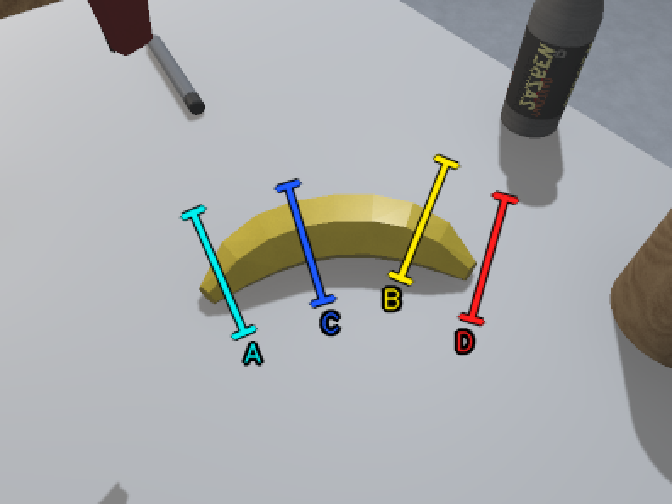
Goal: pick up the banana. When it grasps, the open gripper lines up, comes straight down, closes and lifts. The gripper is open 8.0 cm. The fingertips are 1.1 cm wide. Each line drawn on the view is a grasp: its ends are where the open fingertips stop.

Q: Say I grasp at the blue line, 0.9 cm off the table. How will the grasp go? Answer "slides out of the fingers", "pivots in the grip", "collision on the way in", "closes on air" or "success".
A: success
